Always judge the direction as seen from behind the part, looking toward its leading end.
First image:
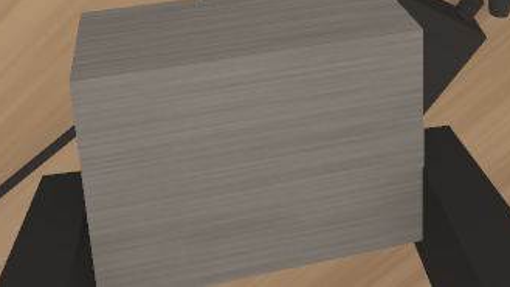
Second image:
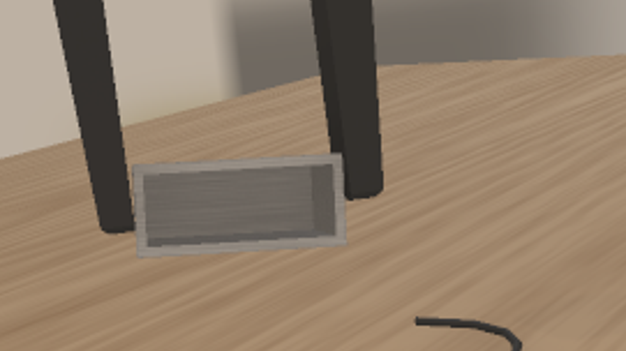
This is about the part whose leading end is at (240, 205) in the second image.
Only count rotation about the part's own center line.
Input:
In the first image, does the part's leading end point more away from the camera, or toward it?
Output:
away
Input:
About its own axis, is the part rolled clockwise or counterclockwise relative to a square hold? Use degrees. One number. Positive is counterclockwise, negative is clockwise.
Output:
5
